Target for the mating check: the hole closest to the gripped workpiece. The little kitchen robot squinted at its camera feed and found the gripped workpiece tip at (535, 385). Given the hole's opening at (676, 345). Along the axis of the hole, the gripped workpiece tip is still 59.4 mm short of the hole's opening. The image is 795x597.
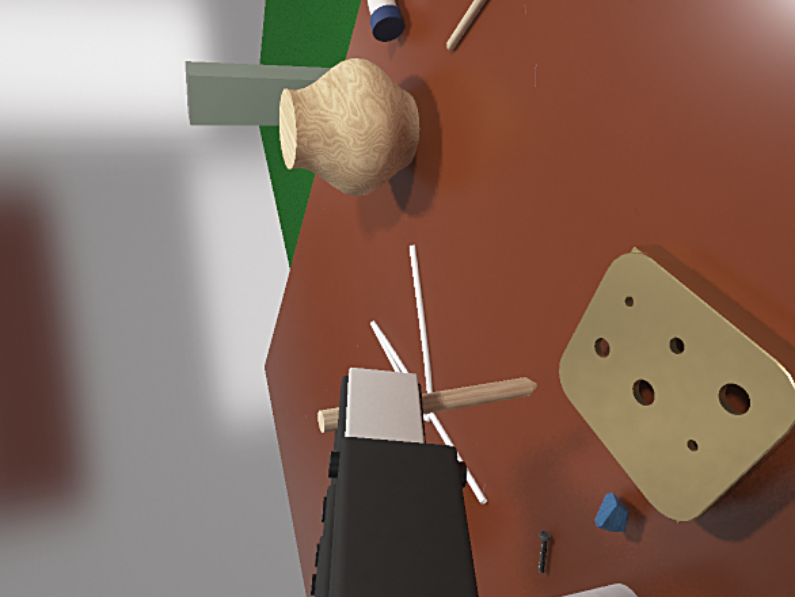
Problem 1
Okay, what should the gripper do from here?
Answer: Tilt the gripped workpiece's back end 2 degrees away from the camera, pivoting on its tip. Move the gripped workpiece 3.4 mm up in the image and 2.7 mm away from the camera. Then guide it straight in.
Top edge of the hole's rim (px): (674, 337)
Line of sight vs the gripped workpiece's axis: 52 degrees
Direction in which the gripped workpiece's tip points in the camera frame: [0.92, -0.09, 0.38]
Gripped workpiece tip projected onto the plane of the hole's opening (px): (686, 354)
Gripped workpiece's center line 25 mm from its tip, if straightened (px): (458, 400)
